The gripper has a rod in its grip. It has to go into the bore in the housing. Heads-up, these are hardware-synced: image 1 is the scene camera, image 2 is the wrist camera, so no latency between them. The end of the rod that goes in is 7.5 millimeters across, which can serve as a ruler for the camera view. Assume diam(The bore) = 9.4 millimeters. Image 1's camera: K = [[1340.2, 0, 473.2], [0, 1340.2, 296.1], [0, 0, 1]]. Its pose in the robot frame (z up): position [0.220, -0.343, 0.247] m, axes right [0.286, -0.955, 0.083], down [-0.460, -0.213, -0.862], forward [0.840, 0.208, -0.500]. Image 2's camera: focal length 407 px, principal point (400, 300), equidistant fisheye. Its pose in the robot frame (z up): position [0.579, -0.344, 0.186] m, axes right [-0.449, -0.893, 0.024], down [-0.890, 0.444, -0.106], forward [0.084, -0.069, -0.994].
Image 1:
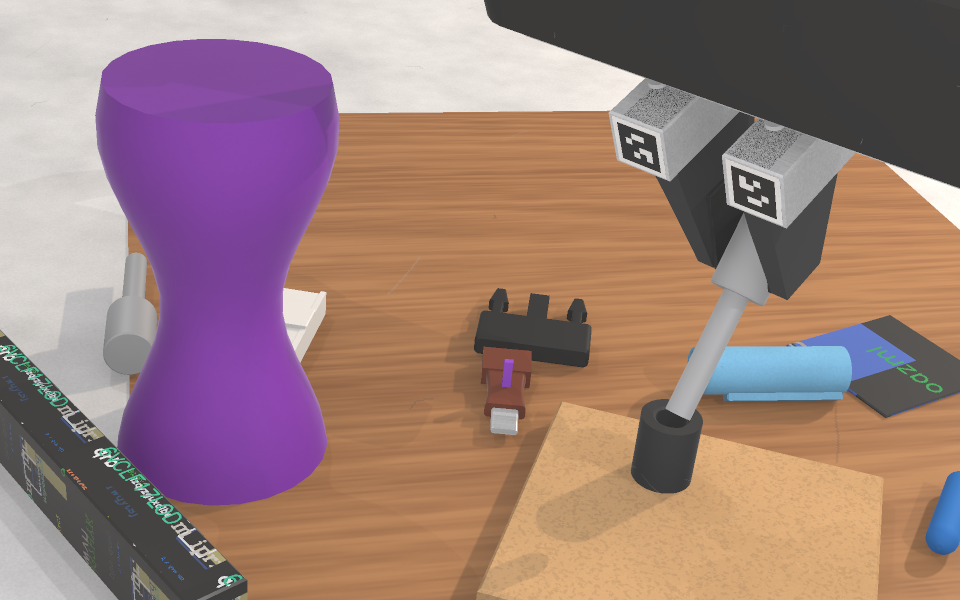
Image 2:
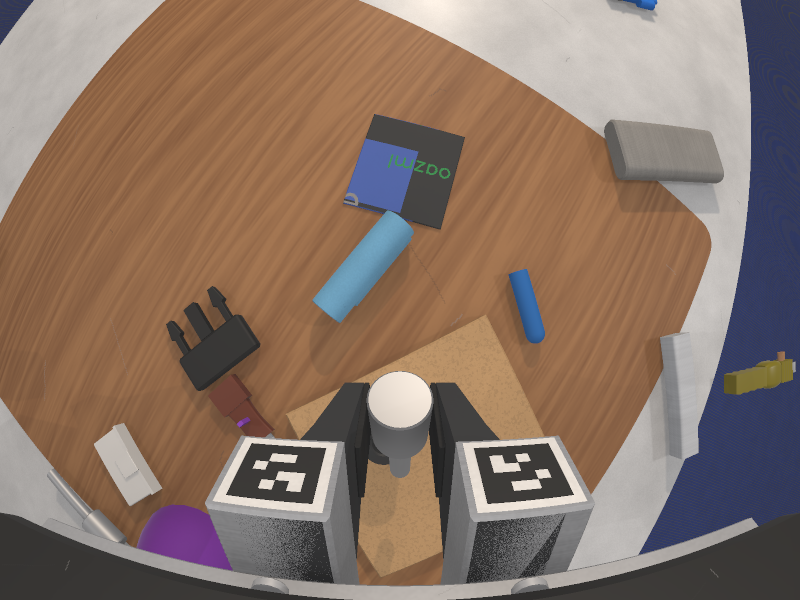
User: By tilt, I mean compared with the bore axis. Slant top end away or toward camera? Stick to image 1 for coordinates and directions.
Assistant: toward
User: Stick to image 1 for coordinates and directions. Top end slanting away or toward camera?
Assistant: away
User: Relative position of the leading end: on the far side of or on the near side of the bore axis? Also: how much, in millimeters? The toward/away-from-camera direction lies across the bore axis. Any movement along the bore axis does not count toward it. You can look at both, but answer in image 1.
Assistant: 10.0 mm to the near side
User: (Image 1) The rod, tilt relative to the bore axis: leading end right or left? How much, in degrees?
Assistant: 15° left
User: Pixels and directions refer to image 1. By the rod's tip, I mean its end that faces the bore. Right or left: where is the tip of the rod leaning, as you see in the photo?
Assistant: left
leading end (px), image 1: (677, 414)
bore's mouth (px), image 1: (671, 416)
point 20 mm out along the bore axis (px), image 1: (683, 358)
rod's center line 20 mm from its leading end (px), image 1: (709, 349)
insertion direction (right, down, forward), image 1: [-0.08, 0.86, 0.50]
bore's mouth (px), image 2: (383, 443)
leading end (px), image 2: (400, 468)
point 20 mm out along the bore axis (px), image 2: (382, 457)
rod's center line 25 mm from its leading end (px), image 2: (400, 447)
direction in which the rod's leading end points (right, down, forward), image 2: [0.00, 0.64, 0.77]
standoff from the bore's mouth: 7.9 mm
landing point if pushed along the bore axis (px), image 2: (399, 462)
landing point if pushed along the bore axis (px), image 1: (673, 437)
